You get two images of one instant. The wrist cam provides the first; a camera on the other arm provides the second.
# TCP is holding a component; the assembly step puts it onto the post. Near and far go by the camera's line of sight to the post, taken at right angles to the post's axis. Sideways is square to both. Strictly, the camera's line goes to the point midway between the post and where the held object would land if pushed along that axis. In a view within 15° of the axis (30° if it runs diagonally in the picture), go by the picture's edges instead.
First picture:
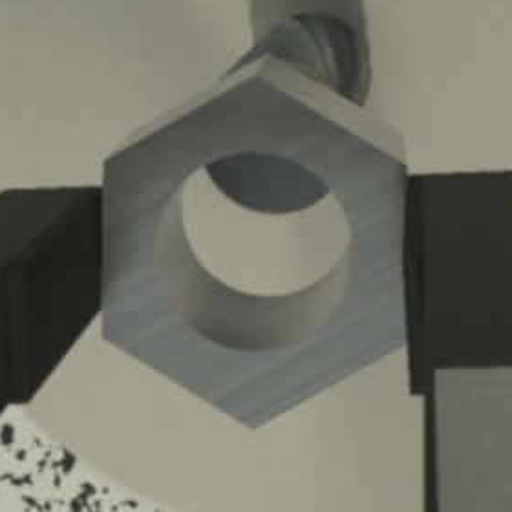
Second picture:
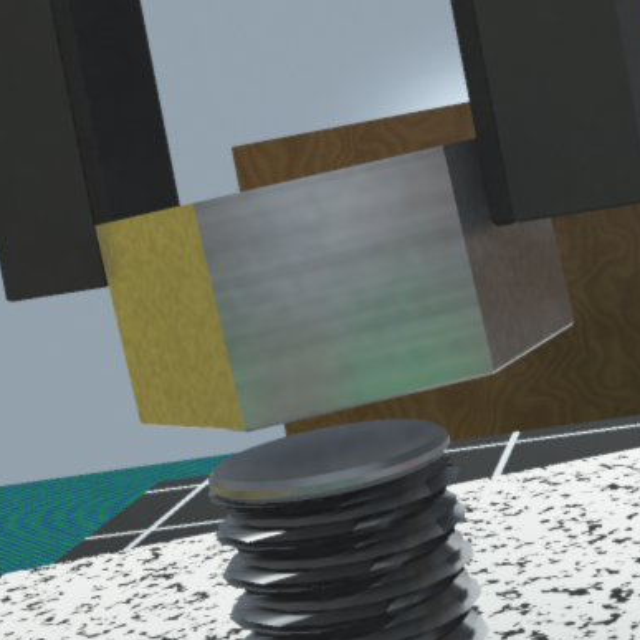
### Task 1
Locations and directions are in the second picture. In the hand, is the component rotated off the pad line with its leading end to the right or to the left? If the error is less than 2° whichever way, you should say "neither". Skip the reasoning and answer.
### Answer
Right

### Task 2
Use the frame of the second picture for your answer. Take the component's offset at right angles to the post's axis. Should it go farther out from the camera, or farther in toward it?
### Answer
Farther in toward the camera, 7.8 mm.

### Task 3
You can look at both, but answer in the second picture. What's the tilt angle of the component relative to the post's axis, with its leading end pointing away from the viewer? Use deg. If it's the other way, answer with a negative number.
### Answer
-1

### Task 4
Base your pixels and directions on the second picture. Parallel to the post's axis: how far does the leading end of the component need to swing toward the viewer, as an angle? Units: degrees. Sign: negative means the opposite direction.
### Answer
-1

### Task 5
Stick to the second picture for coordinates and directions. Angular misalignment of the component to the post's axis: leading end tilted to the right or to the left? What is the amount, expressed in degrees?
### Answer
2° right

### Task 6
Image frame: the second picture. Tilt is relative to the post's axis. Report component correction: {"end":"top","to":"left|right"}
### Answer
{"end":"top","to":"right"}

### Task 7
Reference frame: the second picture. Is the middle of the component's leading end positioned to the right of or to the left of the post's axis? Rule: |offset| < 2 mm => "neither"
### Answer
Right

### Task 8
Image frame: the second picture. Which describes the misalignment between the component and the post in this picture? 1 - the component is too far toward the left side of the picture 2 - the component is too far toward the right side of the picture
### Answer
2
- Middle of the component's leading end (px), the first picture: (267, 208)
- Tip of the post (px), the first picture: (272, 137)
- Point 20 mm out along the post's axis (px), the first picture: (253, 170)
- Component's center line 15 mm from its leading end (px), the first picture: (257, 239)
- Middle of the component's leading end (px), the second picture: (359, 375)
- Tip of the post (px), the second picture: (326, 448)
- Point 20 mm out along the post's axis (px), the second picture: (287, 240)
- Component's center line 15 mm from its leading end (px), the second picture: (325, 228)
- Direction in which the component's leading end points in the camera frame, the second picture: [0.22, 0.97, 0.01]
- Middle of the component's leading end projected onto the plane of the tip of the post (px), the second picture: (368, 424)
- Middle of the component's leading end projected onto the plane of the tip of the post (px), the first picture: (272, 199)

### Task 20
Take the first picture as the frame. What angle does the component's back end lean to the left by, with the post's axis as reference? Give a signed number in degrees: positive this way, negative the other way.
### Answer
-2

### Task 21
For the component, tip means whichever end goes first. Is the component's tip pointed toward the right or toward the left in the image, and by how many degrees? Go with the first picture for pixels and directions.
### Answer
Toward the left, 2°
